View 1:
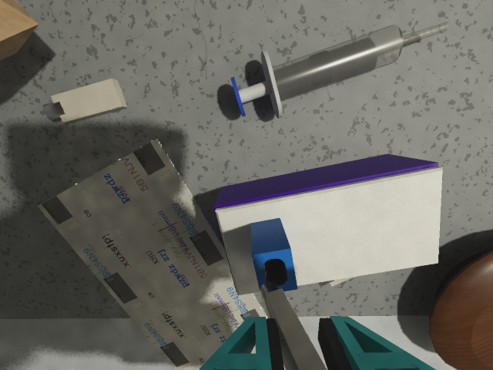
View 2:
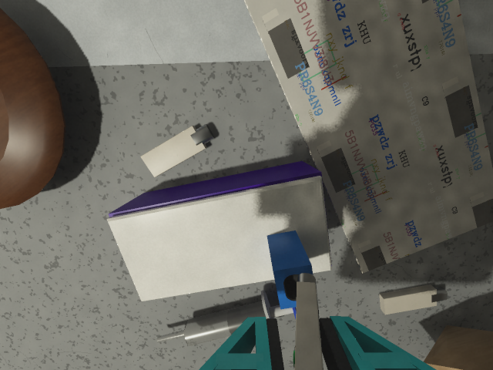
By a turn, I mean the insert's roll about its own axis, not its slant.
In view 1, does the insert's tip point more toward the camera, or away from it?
away
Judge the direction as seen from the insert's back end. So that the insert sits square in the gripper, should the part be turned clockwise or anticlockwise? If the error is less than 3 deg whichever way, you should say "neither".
clockwise
